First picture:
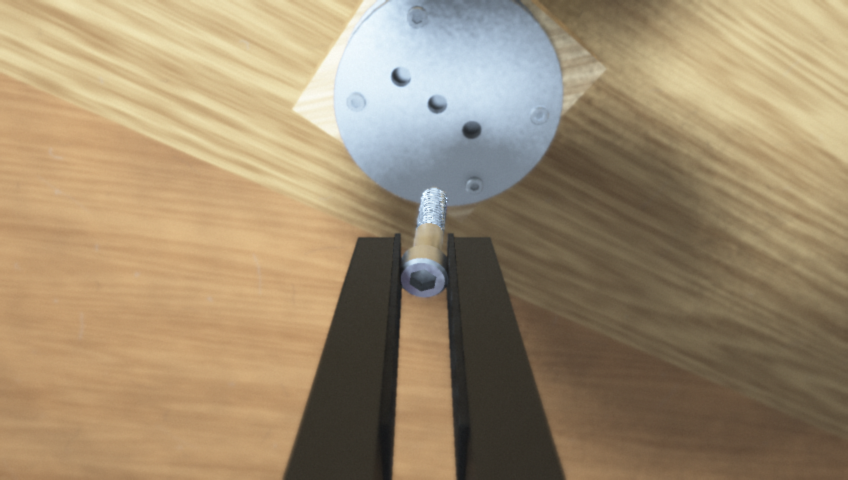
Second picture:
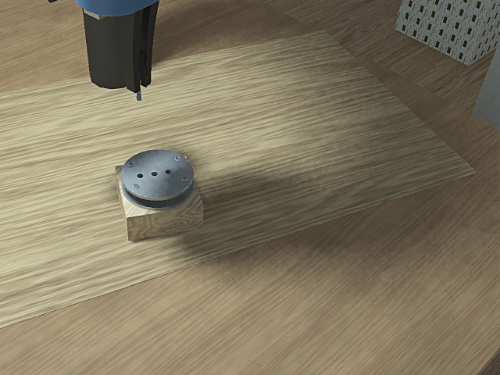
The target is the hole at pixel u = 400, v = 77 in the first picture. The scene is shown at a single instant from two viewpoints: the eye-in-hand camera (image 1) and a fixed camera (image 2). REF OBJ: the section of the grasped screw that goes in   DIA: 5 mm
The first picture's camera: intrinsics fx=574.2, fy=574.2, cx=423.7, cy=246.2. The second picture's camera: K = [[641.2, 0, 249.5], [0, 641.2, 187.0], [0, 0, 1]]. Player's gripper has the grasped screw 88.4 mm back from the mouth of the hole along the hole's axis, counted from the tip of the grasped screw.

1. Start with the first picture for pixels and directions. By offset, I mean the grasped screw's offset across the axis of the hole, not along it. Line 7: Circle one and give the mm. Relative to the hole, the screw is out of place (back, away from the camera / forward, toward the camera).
Forward, toward the camera, 5.8 mm
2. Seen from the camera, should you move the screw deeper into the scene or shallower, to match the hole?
Deeper
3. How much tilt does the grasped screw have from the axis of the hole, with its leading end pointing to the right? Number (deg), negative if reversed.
5
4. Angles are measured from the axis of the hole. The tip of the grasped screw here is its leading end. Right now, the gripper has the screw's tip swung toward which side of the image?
Right
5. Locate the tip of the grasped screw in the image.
[434, 198]
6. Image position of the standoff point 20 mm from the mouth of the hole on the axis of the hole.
[398, 98]
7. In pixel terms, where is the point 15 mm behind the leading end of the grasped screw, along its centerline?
[427, 245]
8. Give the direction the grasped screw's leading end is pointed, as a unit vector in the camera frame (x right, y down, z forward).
[0.09, -0.58, 0.81]
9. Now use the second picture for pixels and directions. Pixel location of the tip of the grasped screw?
[139, 99]
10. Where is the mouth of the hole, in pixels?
[140, 175]
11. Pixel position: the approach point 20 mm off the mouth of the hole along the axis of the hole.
[139, 161]
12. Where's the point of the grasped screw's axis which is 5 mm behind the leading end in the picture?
[138, 95]
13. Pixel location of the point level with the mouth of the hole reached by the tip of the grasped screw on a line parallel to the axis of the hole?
[142, 169]
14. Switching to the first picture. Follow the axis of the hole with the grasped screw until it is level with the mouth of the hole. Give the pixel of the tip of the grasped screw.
[430, 60]
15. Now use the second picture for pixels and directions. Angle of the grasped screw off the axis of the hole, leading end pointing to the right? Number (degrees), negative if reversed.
2
